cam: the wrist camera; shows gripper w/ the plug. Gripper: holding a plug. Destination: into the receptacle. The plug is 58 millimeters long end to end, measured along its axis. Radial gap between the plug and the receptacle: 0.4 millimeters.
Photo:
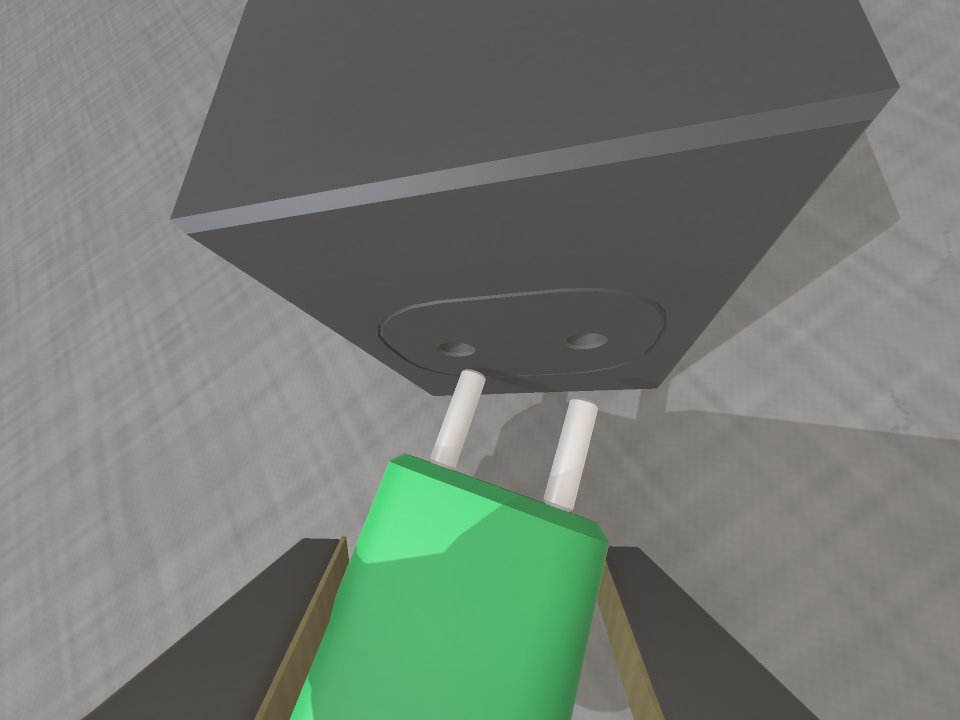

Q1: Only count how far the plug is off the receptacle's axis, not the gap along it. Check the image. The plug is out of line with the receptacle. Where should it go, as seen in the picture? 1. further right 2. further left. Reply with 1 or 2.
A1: 2
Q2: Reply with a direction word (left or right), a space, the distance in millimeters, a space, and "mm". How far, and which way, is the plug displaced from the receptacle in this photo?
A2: right 1 mm
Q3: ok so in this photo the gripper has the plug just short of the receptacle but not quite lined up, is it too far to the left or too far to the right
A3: too far to the right
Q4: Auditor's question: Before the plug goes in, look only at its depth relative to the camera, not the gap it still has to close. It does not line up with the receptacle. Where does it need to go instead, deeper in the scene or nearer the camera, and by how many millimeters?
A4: Nearer the camera, 9 mm
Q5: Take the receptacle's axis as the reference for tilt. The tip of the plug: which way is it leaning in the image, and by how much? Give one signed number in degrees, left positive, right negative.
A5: -17°
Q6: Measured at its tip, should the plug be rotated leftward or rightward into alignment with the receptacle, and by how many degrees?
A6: Leftward, 17°
